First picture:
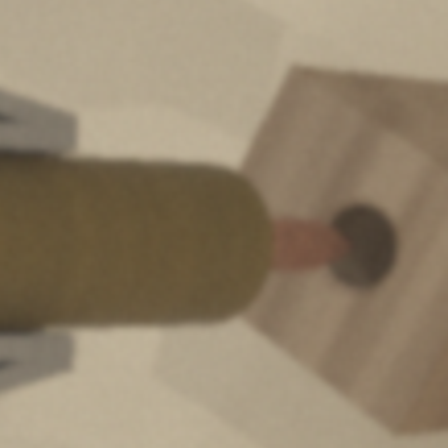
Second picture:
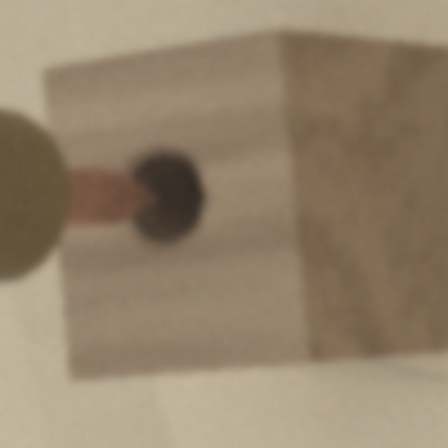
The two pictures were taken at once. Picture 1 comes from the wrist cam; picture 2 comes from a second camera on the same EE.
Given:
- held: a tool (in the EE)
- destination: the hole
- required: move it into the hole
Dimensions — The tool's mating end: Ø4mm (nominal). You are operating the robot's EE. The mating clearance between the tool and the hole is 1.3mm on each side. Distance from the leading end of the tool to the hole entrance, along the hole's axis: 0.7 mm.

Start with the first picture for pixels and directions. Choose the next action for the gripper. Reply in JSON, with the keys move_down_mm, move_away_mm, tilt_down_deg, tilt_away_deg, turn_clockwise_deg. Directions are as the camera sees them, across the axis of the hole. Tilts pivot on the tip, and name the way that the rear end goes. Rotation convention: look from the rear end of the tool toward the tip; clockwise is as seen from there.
{"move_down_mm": 0.0, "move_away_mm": 0.0, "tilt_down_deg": 0, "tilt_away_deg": 0, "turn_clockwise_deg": 0}
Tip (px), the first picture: (351,245)
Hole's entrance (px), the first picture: (355,245)
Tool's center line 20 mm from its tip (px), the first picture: (208,244)
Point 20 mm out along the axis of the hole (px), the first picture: (213,244)
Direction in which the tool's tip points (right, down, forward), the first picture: [0.66, -0.01, 0.75]
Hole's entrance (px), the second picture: (160,198)
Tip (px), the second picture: (155,198)
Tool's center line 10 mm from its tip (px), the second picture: (80,197)
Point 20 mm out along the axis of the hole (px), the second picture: (5,196)
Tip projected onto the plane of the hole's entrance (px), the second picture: (160,198)
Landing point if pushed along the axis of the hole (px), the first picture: (355,245)
